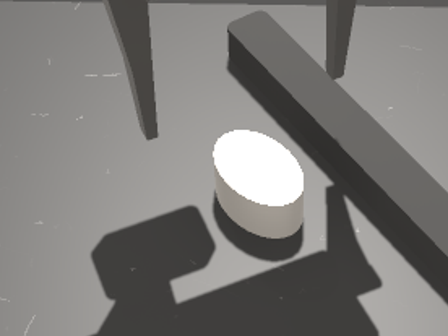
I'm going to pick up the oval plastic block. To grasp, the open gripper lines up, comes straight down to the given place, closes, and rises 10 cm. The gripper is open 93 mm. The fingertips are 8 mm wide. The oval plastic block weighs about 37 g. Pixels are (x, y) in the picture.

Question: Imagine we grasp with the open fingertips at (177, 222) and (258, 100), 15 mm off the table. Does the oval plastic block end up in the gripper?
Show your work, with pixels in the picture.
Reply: Way in: clear.
The fingers overlap it by 10 mm from their tips.
They meet a corner or a slope.
That's too steep for friction to hold.
Answer: No.
